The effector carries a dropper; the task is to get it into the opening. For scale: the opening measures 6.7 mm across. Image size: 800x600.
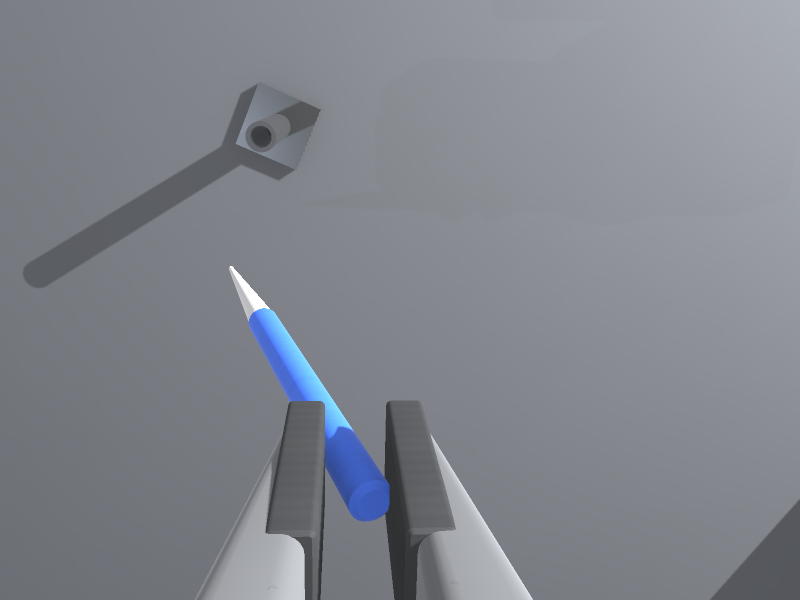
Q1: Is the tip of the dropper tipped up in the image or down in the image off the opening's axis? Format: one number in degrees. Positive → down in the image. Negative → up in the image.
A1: -3
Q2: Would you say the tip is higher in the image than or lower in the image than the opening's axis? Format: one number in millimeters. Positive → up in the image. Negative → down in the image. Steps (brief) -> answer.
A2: Tip at (230, 268), opening at (260, 136)
Gap along the axis ≈ 23.2 mm
Pushed straight in, it lands at (242, 250)
Its miss has a component of 113.7 px down in the image
Scale that way ≈ 3.15 px/mm
Offset = 113.7 / 3.15 = 36.1 mm
Final answer: -36.1
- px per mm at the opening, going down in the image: 3.3
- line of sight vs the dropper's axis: 19 deg
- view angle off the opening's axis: 8 deg
